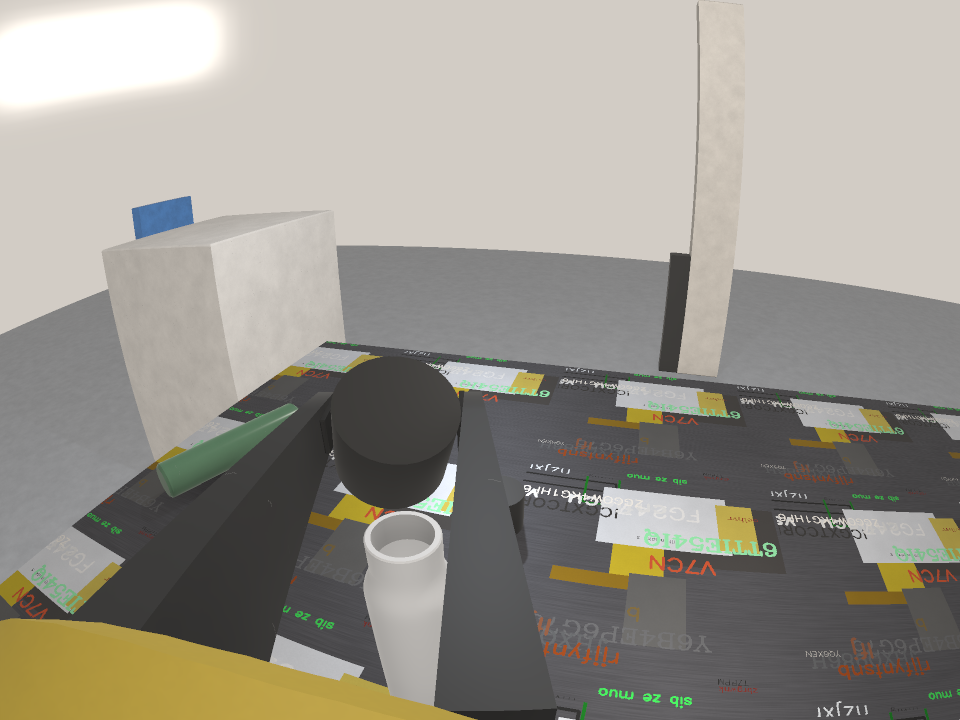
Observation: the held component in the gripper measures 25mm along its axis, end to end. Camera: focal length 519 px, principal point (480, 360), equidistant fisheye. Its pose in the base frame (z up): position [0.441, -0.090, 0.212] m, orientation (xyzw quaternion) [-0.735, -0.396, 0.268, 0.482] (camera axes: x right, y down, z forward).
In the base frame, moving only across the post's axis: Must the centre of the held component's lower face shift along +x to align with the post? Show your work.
Move right ≈ 0.6 mm, along [0.36, 0.93, 0.00]
Move to the far side ≈ -0.6 mm, along [-0.93, 0.36, 0.00]
x: 0.6 × 0.36 + -0.6 × -0.93 = 0.8 mm
So: Yes

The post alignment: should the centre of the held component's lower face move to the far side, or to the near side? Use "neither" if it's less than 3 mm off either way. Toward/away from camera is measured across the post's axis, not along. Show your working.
Bottom at (390, 457), post at (402, 534)
Gap along the axis ≈ 28.2 mm
Pushed straight on, it lands at (400, 533)
Its miss has a component of 1.3 px to the far side
Scale that way ≈ 2.16 px/mm
Offset = 1.3 / 2.16 = 0.6 mm
So: neither

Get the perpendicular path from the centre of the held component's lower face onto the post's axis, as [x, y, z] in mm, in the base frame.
[0.8, 0.4, 0.0]

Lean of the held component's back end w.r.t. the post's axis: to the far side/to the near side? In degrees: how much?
Near side, 28°

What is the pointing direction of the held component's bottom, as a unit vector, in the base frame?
[-0.48, 0.07, -0.87]

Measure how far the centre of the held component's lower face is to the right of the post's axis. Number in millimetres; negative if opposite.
-0.6

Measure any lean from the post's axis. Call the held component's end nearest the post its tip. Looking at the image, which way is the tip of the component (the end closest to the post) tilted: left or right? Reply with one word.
left

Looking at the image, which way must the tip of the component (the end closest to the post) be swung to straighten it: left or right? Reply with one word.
right

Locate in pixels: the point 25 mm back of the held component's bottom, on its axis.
(396, 406)

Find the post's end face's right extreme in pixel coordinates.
(440, 530)

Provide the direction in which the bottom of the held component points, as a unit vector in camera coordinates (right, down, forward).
[-0.19, 0.63, 0.75]

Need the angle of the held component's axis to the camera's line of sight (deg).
29°

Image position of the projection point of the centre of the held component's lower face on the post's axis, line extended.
(393, 458)
